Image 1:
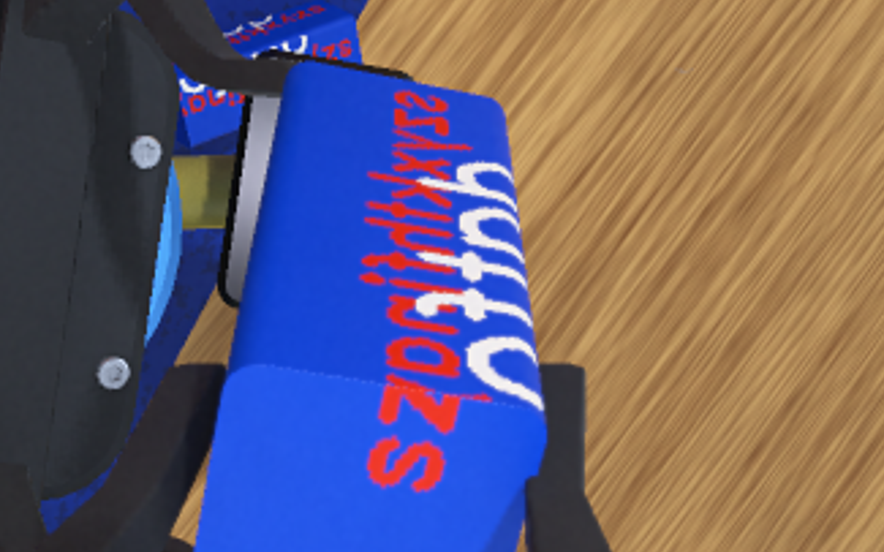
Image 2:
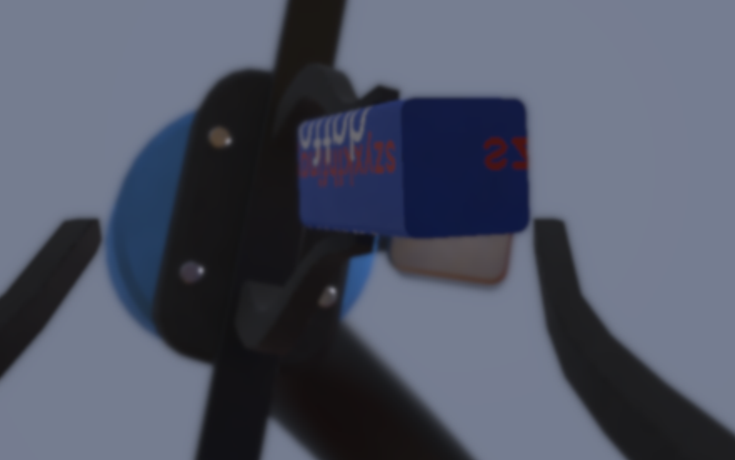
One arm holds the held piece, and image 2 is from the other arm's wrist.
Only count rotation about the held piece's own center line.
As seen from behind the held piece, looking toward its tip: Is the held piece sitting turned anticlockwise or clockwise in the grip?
clockwise
